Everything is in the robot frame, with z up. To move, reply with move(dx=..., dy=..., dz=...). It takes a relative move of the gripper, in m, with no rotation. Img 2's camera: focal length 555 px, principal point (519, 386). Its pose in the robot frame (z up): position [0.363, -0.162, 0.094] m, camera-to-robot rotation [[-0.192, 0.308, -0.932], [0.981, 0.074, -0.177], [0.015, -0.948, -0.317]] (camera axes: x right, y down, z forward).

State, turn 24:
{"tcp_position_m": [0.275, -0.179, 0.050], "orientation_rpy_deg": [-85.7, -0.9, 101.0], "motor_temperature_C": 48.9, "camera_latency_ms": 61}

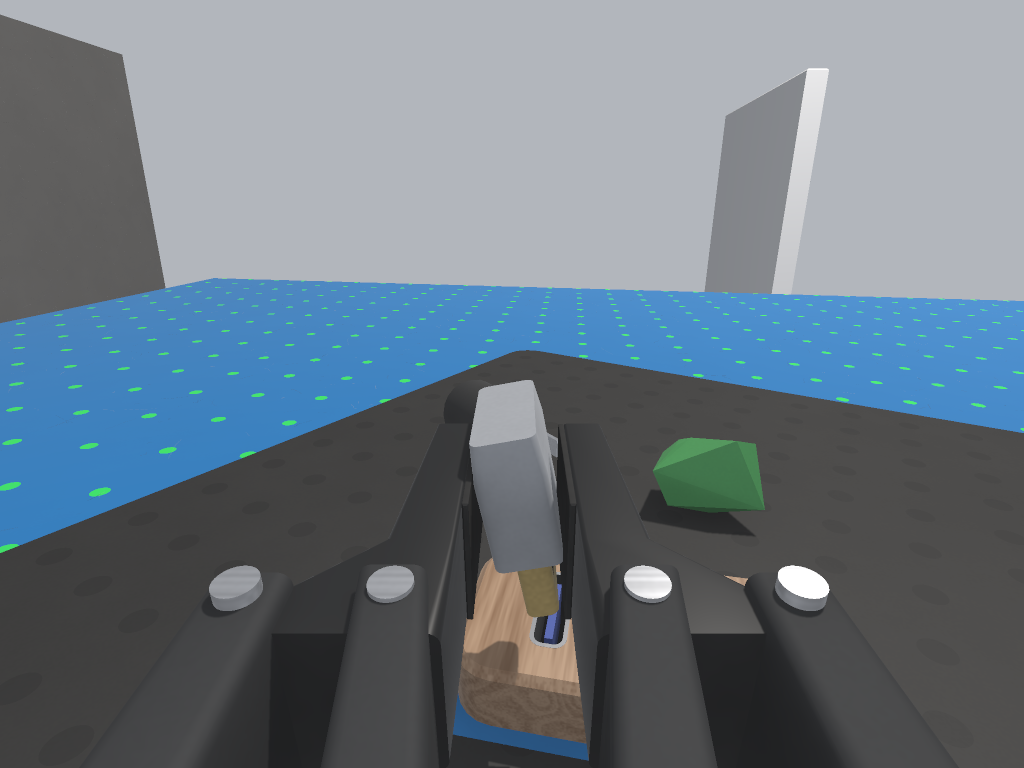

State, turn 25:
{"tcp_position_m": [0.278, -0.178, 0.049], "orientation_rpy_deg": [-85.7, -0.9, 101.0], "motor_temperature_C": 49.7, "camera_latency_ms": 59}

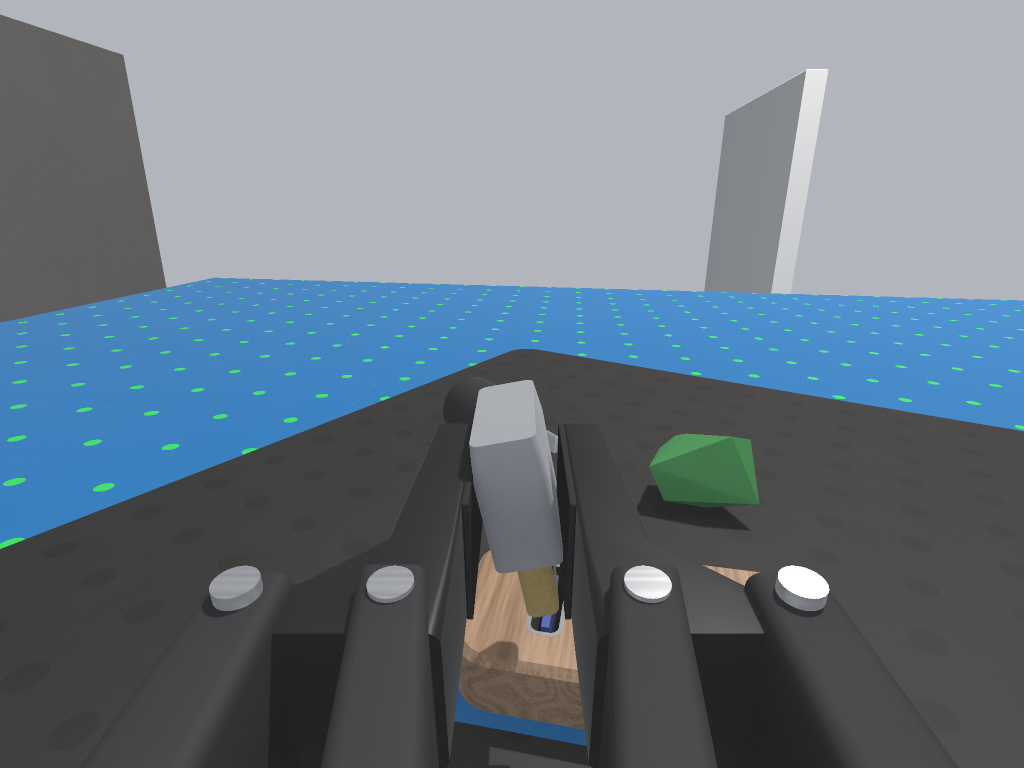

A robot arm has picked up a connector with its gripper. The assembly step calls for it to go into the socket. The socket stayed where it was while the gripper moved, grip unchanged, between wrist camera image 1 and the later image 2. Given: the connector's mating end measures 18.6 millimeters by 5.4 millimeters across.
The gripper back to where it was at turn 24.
move(dx=-0.003, dy=-0.001, dz=0.001)

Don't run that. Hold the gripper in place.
move(dx=0.000, dy=0.000, dz=0.000)
